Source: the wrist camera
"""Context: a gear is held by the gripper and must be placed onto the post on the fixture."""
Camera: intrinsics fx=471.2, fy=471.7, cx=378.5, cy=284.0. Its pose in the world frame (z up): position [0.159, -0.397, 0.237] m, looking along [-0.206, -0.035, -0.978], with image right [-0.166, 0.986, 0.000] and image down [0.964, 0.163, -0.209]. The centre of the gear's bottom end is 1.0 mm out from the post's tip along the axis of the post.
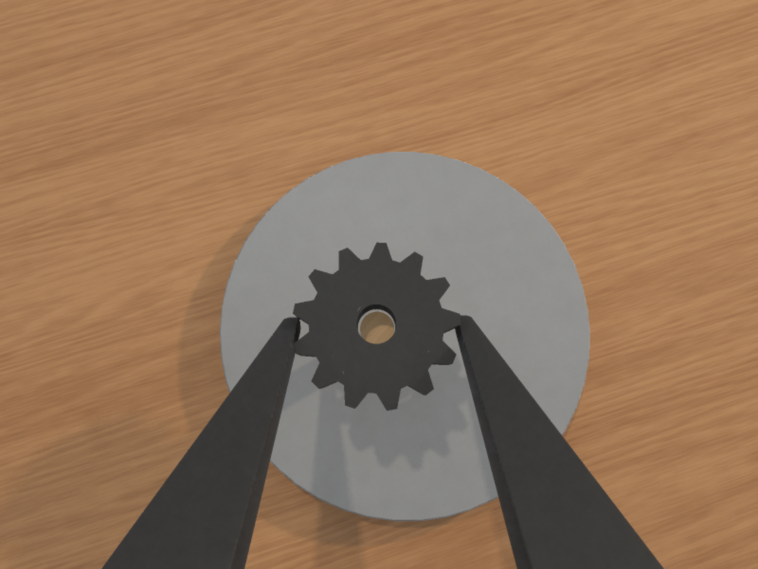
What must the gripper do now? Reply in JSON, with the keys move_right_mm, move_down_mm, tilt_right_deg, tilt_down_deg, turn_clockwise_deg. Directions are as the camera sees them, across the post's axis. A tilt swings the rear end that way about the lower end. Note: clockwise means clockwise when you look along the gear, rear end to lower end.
{"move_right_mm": 0.2, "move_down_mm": 0.2, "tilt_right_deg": 0, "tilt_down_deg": 0, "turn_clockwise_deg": 0}
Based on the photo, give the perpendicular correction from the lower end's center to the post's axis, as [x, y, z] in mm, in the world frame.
[0.1, 0.2, 0.0]
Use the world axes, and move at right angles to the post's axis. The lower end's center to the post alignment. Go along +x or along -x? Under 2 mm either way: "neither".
neither
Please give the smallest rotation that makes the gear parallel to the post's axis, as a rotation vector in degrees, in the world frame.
[0, 0, 0]
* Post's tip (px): (377, 328)
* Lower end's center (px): (376, 327)
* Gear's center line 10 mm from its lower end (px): (376, 323)
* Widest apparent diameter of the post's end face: 34 px
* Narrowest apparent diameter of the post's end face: 34 px
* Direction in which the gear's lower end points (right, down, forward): [0.00, 0.21, 0.98]
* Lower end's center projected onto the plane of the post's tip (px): (376, 328)
